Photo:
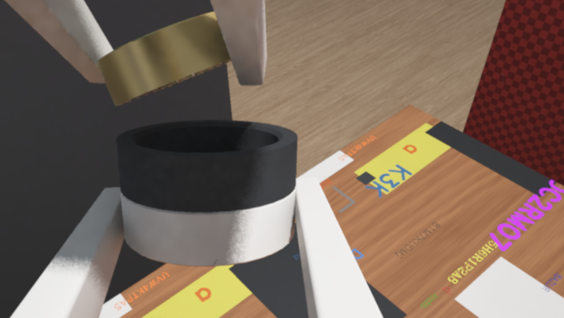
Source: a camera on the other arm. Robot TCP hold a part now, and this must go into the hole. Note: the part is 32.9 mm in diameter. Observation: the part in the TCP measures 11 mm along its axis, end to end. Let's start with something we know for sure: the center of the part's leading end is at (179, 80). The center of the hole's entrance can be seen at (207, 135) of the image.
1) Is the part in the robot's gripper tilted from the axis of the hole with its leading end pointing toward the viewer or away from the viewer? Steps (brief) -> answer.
If it were straight, the part would be seen about 85° from end-on
It's seen about 91° from end-on
Its tail end leans 91 - 85 = 6° away from the viewer, so its leading end points toward the viewer
=> Toward
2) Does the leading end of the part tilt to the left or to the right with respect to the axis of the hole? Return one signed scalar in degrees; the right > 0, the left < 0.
20
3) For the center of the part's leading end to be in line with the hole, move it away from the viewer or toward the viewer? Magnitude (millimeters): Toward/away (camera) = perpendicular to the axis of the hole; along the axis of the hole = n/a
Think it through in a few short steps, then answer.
Leading end at (179, 80), hole at (207, 135)
Gap along the axis ≈ 11.7 mm
Pushed straight in, it lands at (181, 129)
Its miss has a component of 6.8 px away from the viewer
Scale that way ≈ 0.8 px/mm
Offset = 6.8 / 0.8 = 8.5 mm
=> Toward, 8.5 mm
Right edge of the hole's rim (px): (277, 133)
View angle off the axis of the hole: 79°
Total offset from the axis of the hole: 10.5 mm
